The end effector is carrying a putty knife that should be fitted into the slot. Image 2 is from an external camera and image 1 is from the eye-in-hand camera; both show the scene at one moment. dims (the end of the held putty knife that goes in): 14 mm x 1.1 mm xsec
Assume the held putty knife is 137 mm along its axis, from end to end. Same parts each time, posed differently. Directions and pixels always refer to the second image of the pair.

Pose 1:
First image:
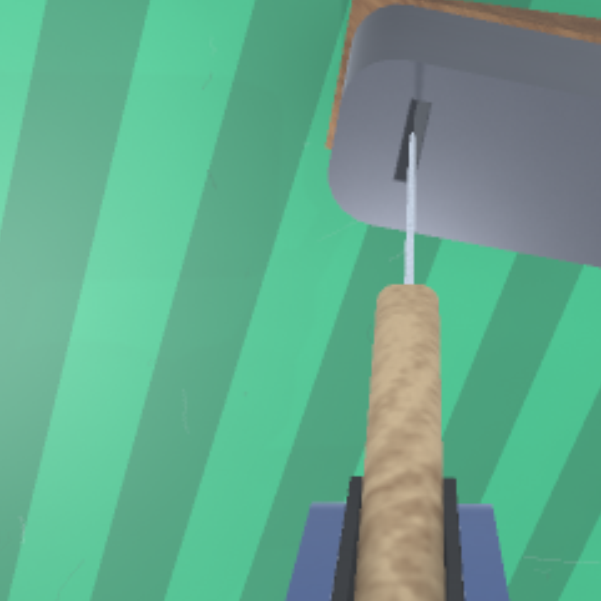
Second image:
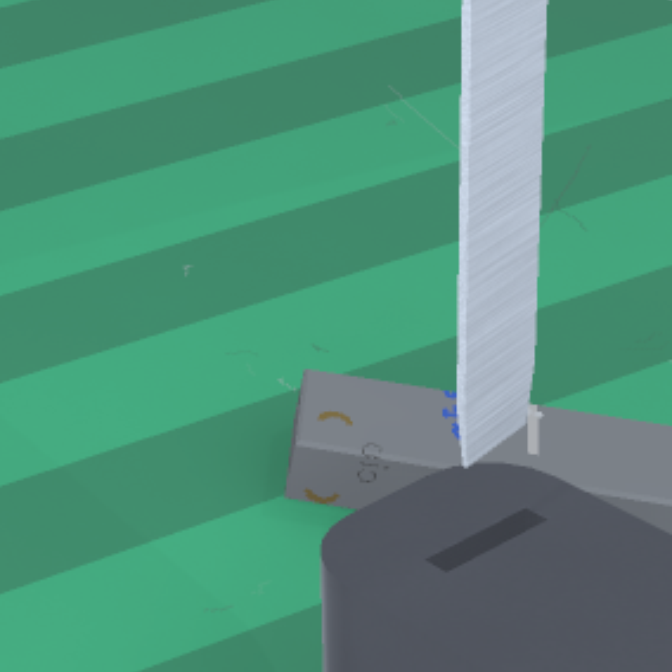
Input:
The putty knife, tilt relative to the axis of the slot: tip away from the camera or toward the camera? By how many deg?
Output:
0.0 degrees
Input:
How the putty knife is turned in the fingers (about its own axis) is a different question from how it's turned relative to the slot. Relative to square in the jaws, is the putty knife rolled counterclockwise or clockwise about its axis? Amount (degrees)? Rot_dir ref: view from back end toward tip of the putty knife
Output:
0.0 degrees
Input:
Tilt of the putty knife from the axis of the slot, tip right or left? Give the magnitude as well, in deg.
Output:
0.0 degrees
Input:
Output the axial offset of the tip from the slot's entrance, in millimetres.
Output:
12 mm

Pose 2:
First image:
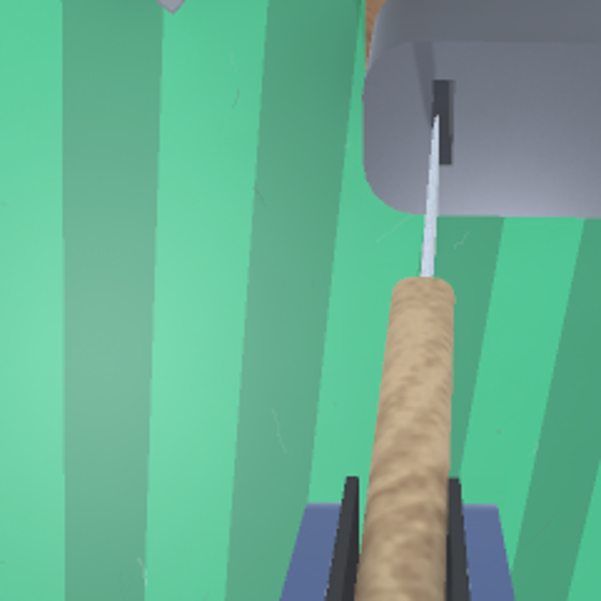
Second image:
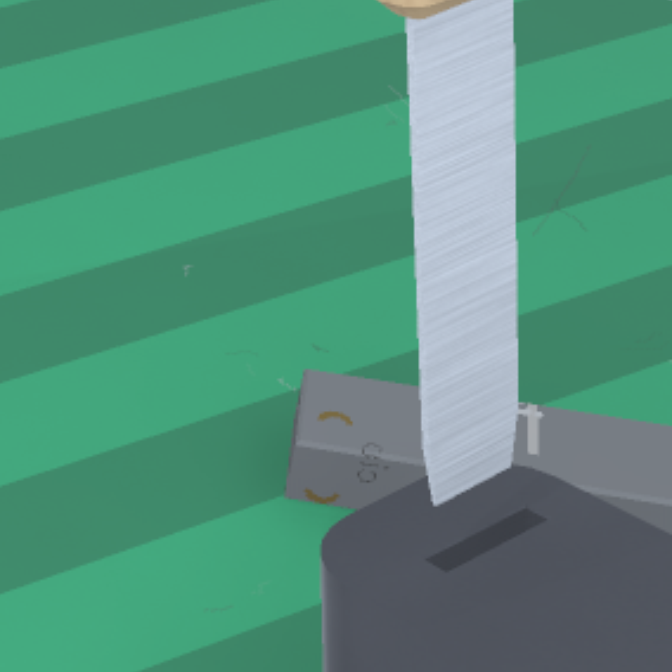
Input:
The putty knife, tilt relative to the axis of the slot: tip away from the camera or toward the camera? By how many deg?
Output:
Toward, 0.1 degrees
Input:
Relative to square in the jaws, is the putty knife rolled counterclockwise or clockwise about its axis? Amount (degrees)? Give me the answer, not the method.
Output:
0.0 degrees
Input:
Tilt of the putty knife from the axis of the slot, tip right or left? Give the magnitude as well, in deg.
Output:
Right, 2.0 degrees
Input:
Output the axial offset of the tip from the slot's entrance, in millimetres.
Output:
8 mm

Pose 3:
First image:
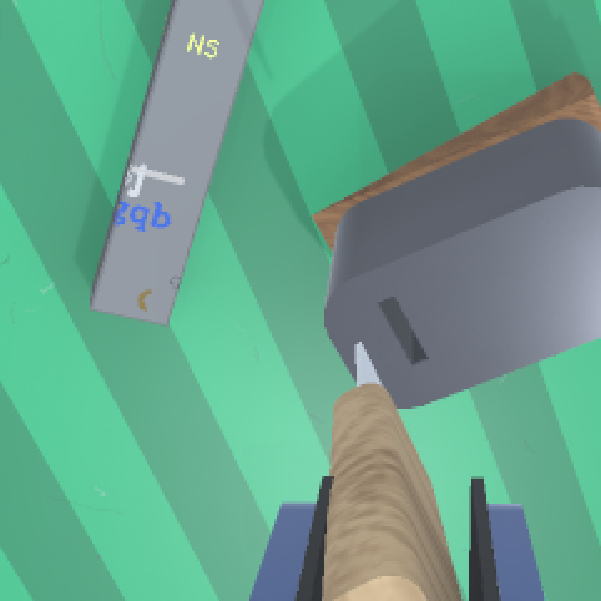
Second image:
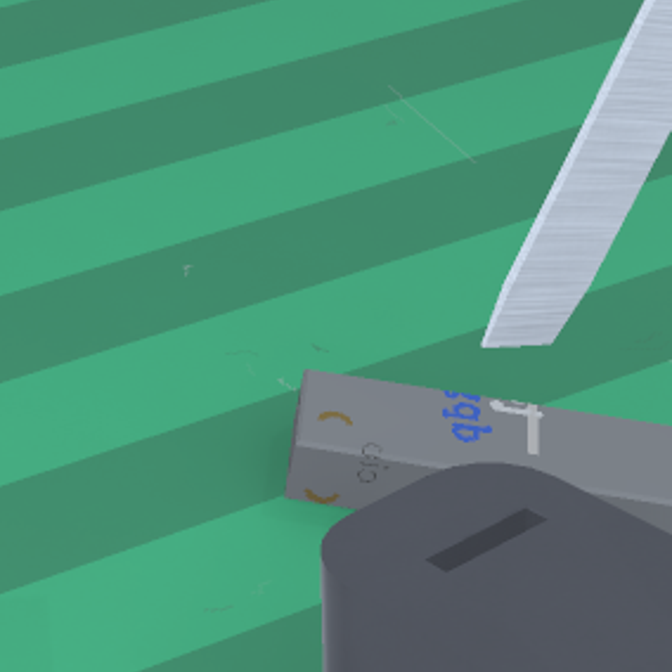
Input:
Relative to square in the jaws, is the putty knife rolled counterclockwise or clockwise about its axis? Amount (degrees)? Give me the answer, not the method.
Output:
Counterclockwise, 25.8 degrees
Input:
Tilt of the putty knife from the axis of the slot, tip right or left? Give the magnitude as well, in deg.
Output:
Left, 23.0 degrees
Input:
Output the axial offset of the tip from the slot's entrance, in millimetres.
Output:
22 mm

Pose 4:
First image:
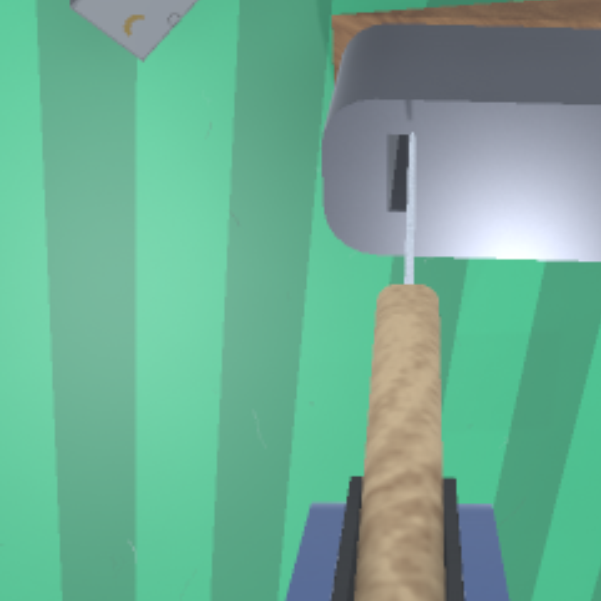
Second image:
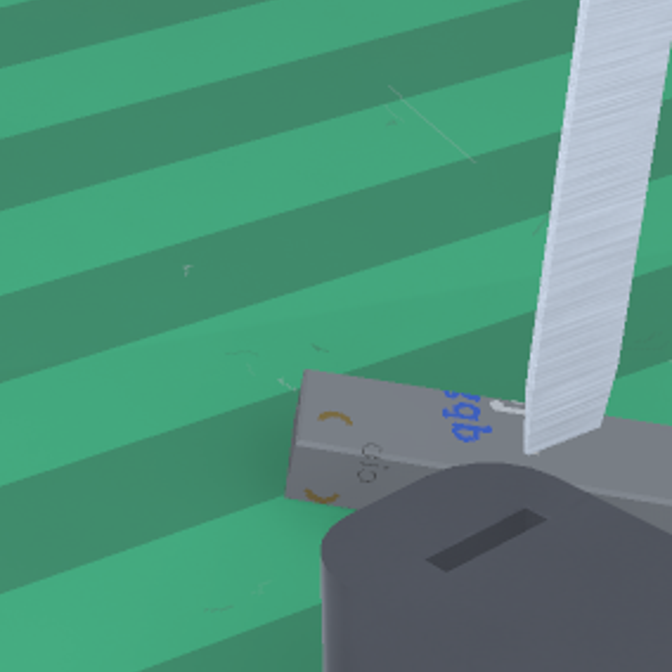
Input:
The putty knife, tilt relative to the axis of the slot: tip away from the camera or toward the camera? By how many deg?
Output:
Toward, 2.6 degrees
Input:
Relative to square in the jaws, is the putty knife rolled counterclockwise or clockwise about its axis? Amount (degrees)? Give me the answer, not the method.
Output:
0.0 degrees
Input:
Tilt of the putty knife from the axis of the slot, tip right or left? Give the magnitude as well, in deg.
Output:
Left, 5.3 degrees
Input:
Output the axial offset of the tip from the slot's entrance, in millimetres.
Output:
11 mm

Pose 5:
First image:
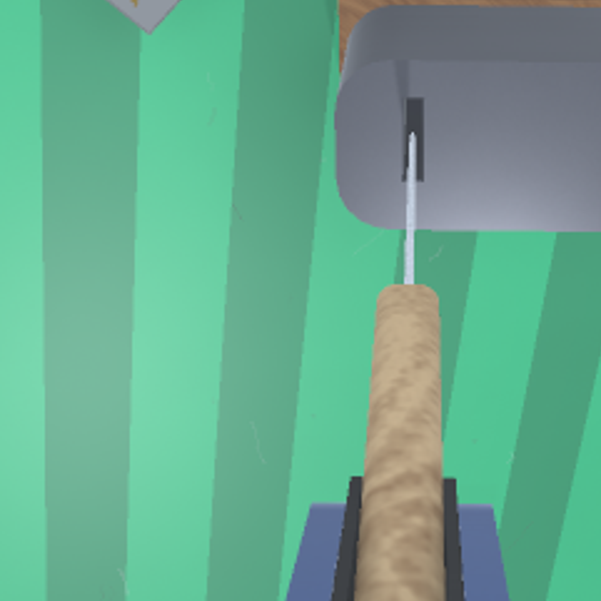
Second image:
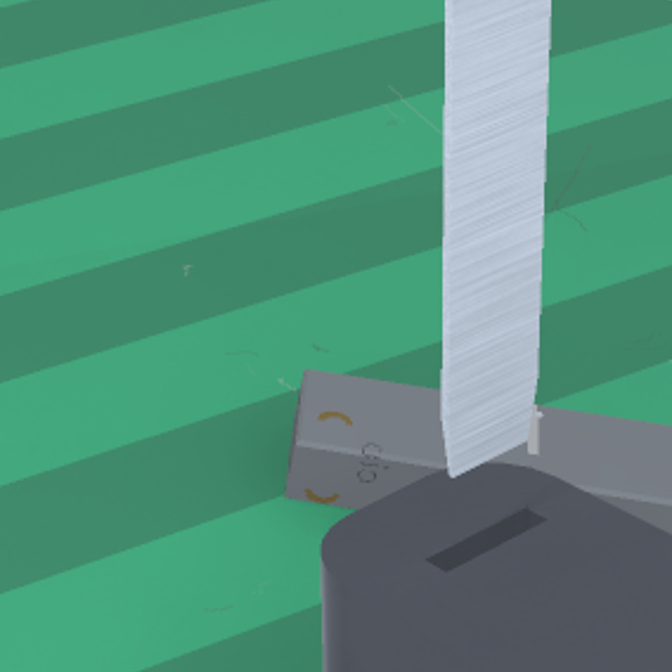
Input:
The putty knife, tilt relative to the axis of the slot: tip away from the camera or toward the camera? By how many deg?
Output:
0.0 degrees
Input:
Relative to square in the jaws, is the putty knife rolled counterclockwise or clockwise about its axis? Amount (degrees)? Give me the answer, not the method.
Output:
0.0 degrees
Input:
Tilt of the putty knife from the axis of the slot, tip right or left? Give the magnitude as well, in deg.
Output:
0.0 degrees
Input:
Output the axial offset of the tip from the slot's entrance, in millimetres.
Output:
11 mm

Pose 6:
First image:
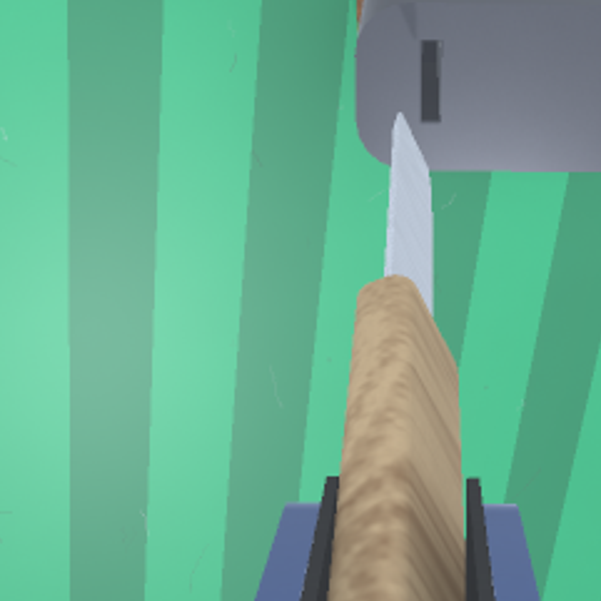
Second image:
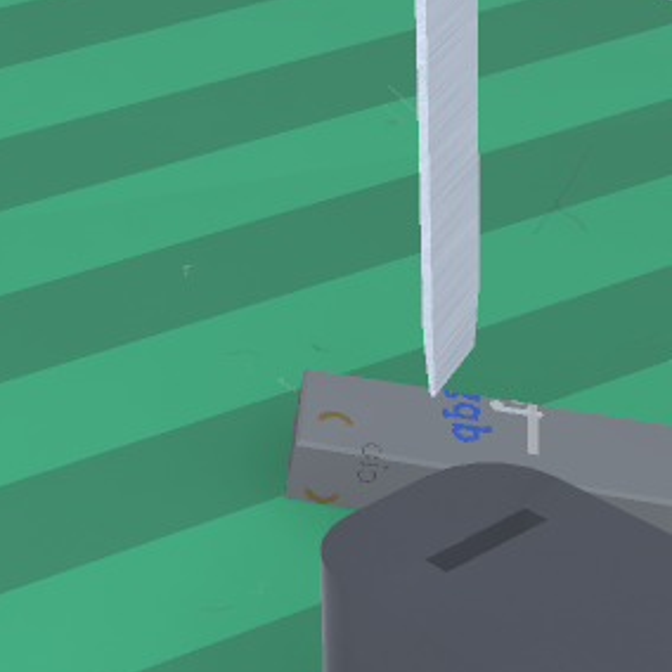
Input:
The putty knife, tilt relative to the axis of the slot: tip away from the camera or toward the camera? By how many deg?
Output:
Away, 1.2 degrees
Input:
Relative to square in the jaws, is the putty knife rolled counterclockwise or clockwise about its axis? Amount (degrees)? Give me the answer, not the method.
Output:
Counterclockwise, 23.9 degrees
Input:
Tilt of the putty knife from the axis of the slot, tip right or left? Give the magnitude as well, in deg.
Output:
Right, 1.3 degrees
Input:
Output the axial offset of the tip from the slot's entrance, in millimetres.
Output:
22 mm
